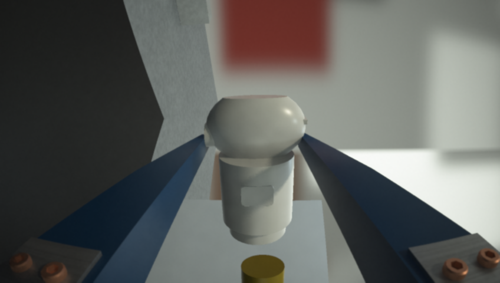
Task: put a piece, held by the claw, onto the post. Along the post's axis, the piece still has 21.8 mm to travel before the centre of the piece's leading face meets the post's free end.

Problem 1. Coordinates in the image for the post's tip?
(262, 265)
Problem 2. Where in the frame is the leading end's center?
(257, 228)
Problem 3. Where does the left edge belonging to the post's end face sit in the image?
(240, 265)
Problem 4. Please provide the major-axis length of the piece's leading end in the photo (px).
56
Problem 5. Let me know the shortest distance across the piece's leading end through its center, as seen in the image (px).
31
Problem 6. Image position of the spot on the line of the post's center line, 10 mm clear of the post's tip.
(262, 251)
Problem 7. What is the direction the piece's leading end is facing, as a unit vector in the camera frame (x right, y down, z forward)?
[0.02, 0.96, 0.27]
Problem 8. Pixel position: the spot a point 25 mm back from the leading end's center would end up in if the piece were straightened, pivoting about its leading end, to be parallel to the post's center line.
(257, 186)
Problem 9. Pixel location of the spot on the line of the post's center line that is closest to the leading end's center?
(263, 233)
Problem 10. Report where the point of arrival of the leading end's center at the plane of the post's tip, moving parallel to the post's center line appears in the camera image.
(257, 260)
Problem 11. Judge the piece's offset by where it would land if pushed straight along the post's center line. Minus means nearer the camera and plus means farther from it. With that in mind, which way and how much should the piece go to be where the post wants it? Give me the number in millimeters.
-6 mm
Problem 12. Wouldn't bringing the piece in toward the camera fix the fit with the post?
Yes
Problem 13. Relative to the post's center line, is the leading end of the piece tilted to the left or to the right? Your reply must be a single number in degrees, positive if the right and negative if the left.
1
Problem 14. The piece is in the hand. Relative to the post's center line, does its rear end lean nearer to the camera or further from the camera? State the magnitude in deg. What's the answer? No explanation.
8° nearer
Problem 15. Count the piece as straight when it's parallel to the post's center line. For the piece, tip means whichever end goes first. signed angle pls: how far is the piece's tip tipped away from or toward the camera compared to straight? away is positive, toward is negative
+8°
